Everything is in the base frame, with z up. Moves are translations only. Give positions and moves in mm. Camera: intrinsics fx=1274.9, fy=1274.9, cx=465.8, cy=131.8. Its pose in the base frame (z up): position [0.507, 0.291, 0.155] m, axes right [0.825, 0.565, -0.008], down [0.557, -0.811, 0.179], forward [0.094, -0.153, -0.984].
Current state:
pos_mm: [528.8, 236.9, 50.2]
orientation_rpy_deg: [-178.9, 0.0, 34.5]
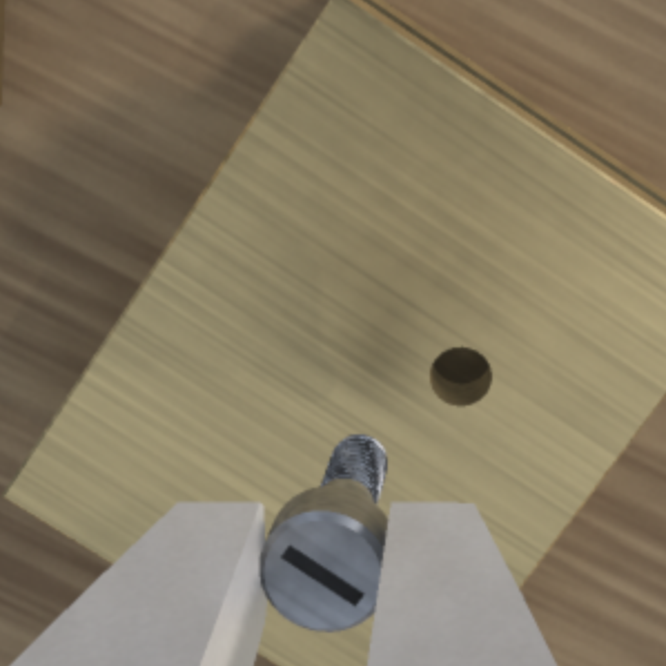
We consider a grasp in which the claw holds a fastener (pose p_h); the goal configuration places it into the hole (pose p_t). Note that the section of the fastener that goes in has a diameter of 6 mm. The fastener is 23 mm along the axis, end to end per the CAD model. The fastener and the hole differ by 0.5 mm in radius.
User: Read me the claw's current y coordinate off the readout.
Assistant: 236.9 mm

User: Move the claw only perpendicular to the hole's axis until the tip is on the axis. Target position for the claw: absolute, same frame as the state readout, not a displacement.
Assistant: [534.8, 246.3, 50.2]

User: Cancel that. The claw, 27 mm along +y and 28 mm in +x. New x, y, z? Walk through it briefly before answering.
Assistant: Now at [528.8, 236.9, 50.2]
Move by [28.0, 27.0, 0.0]
x: 528.8 + 28.0 = 556.8
y: 236.9 + 27.0 = 263.9
z: 50.2 + 0.0 = 50.2
Answer: [556.8, 263.9, 50.2]

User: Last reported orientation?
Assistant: [-178.9, 0.0, 34.5]
